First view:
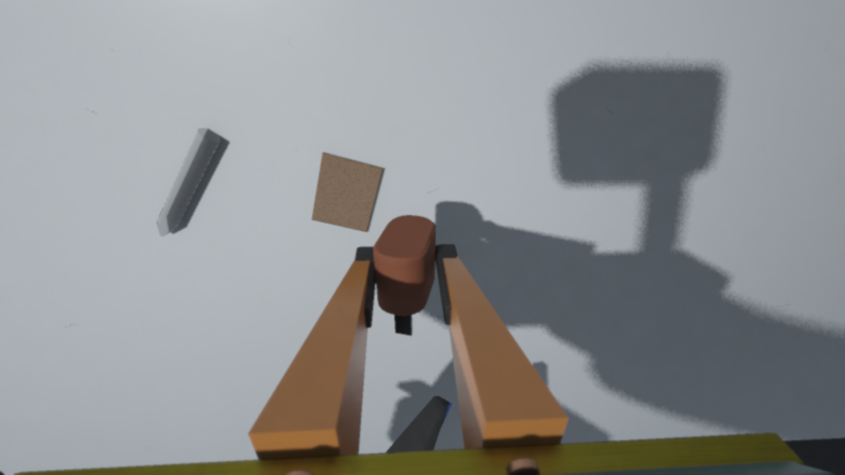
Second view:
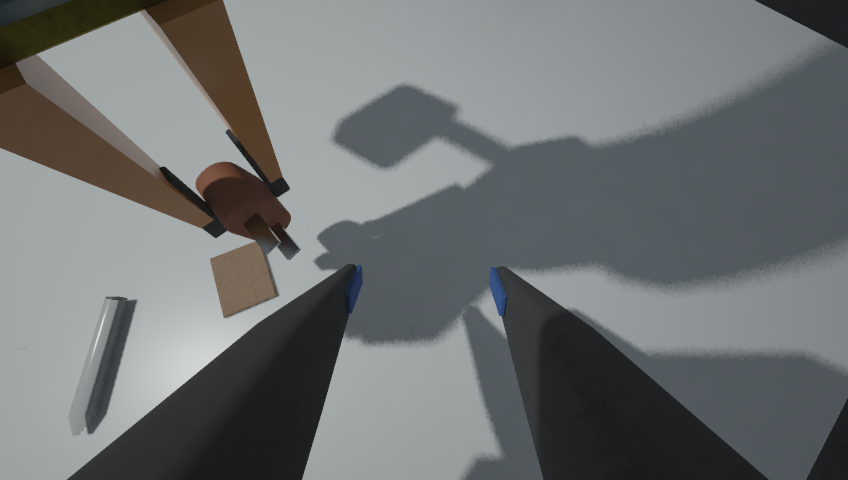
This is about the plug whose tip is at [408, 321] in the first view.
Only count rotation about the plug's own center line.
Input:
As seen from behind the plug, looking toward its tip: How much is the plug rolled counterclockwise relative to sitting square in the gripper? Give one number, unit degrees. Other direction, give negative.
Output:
-16

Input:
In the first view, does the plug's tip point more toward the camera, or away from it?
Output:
away

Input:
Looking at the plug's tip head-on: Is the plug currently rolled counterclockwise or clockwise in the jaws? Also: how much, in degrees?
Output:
16 deg counterclockwise

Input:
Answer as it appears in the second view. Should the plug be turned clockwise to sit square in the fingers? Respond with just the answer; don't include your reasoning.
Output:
yes

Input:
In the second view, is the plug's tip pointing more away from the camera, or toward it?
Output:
toward
